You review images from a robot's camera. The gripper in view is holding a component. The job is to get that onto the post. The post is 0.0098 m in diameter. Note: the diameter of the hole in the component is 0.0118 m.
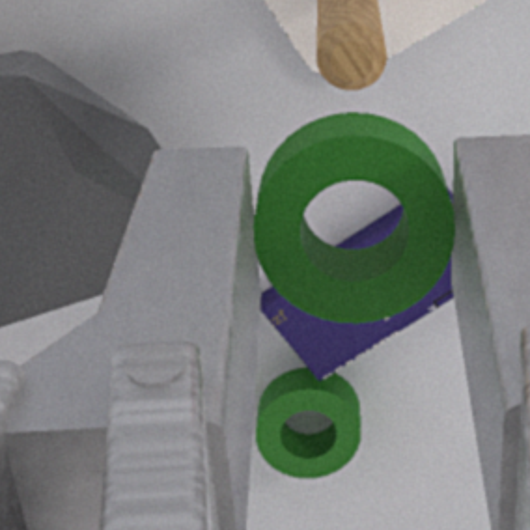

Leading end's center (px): [353, 202]
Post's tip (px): [351, 61]
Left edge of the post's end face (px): [330, 62]
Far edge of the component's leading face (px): [358, 288]
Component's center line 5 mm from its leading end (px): [354, 218]
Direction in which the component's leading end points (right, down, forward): [-0.08, -0.30, 0.95]
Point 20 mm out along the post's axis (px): [355, 109]
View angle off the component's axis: 21°
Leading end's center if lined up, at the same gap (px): [357, 138]
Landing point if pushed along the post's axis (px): [348, 115]
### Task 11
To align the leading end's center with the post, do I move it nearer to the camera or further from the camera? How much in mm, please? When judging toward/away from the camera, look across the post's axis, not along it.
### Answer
Nearer, 8 mm
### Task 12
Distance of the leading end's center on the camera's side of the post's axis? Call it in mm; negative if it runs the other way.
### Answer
-8
